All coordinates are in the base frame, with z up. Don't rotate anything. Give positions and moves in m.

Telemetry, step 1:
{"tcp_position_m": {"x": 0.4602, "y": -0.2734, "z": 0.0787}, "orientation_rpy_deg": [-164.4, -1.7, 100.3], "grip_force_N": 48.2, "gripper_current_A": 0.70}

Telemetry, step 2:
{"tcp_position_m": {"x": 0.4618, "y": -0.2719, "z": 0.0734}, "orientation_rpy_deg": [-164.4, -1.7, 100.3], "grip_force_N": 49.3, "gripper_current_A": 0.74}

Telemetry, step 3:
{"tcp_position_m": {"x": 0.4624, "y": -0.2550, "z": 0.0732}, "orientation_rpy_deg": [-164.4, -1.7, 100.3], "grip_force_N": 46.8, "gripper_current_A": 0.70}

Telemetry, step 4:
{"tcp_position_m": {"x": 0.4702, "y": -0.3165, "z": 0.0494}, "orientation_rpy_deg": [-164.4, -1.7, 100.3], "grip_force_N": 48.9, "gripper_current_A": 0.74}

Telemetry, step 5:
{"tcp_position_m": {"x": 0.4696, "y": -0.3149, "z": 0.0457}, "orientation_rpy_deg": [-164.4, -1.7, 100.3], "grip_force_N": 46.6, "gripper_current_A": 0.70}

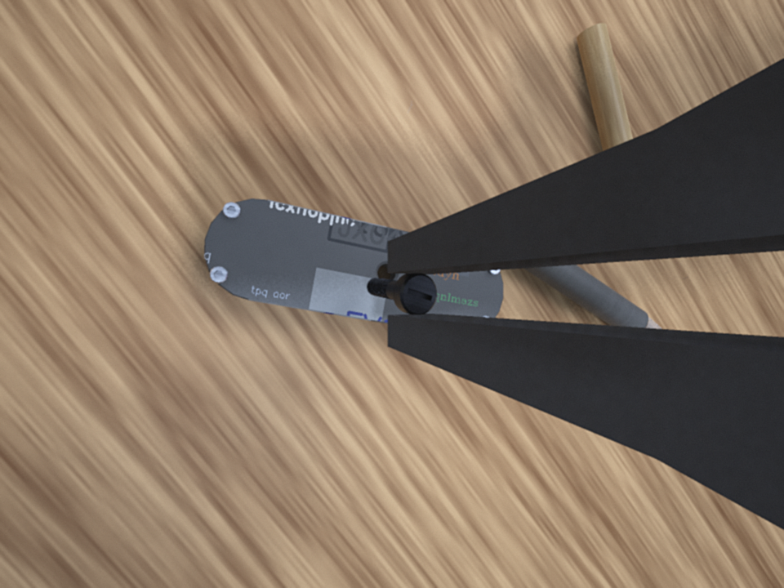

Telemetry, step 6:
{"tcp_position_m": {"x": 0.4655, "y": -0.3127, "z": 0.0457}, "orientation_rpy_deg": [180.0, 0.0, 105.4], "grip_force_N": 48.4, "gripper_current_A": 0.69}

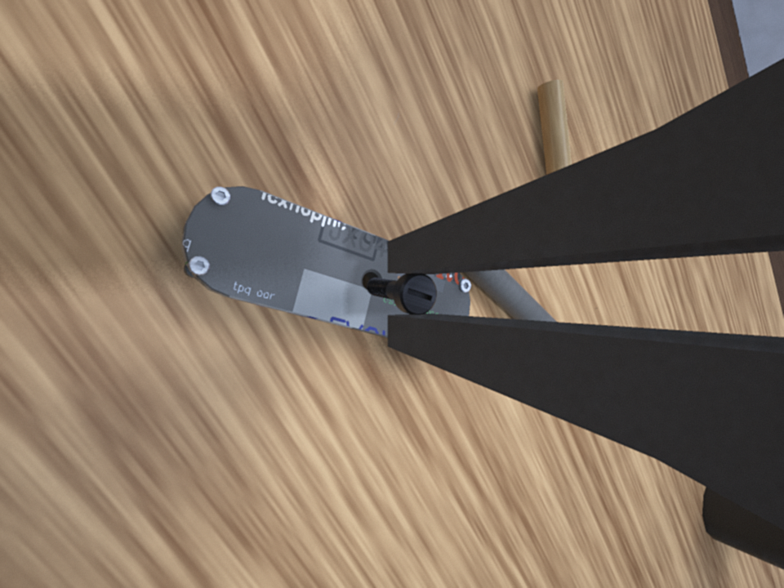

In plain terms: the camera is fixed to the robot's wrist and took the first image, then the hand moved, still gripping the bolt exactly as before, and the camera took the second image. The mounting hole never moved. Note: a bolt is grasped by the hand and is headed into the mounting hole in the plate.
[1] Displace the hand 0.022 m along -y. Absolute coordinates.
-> {"x": 0.4655, "y": -0.3347, "z": 0.0457}

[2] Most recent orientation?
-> [180.0, 0.0, 105.4]

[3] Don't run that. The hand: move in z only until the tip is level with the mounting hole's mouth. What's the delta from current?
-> {"x": 0.0000, "y": 0.0000, "z": -0.0100}
